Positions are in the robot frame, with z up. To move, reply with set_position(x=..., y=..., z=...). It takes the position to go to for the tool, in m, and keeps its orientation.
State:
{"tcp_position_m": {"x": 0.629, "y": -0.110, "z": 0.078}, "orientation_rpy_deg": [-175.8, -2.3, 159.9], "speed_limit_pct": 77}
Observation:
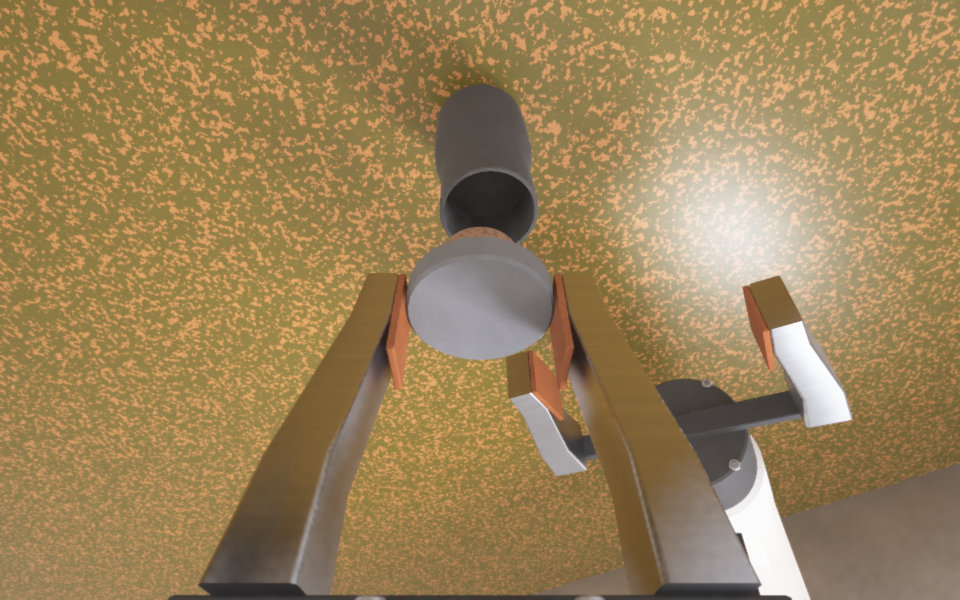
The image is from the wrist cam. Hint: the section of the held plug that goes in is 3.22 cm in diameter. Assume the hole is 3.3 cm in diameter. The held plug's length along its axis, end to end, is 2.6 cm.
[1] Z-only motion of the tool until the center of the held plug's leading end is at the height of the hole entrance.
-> set_position(x=0.629, y=-0.110, z=0.058)

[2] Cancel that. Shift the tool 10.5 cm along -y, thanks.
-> set_position(x=0.629, y=-0.215, z=0.078)
